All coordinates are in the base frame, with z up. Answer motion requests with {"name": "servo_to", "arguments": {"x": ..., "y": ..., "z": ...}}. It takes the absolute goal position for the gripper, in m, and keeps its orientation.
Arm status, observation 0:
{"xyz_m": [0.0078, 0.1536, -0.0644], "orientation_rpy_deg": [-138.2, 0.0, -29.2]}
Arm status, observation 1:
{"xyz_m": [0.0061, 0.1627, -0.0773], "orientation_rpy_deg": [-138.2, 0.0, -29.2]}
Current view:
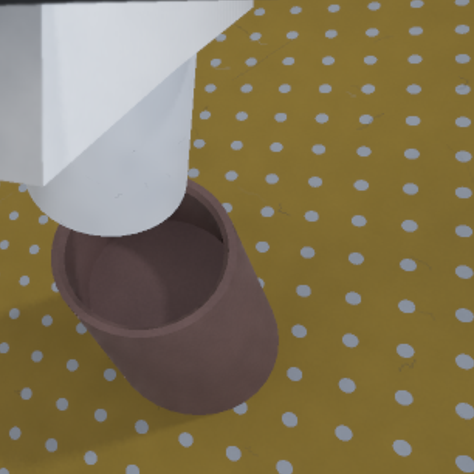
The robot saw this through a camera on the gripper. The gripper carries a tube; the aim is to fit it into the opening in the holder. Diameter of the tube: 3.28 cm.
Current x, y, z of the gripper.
[0.0061, 0.1627, -0.0773]
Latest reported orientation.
[-138.2, 0.0, -29.2]
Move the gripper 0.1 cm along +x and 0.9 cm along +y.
{"name": "servo_to", "arguments": {"x": 0.0071, "y": 0.1717, "z": -0.0773}}
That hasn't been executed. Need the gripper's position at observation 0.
[0.0078, 0.1536, -0.0644]
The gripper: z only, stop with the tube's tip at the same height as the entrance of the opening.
{"name": "servo_to", "arguments": {"x": 0.0061, "y": 0.1627, "z": -0.1050}}
